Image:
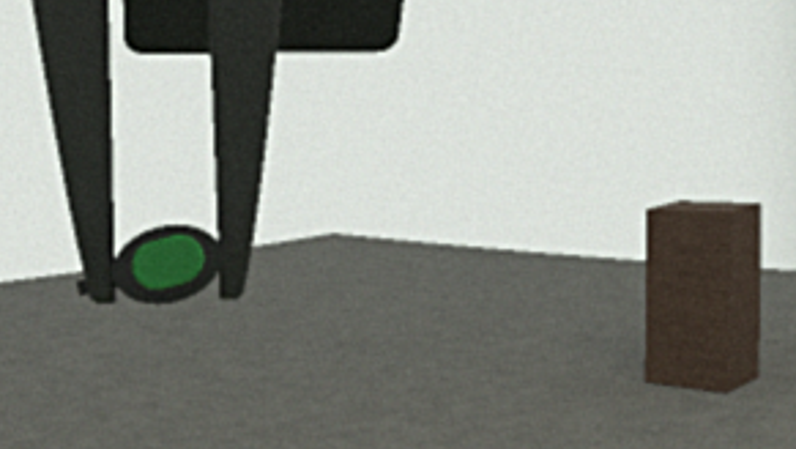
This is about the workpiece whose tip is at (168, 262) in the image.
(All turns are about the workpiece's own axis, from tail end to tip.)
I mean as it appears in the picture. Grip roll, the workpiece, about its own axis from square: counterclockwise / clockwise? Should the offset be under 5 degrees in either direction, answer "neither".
counterclockwise
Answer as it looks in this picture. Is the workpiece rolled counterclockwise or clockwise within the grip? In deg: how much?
counterclockwise, 13 degrees
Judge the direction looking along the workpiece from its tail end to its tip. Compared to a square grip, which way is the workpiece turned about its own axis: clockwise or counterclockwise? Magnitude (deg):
clockwise, 13 degrees
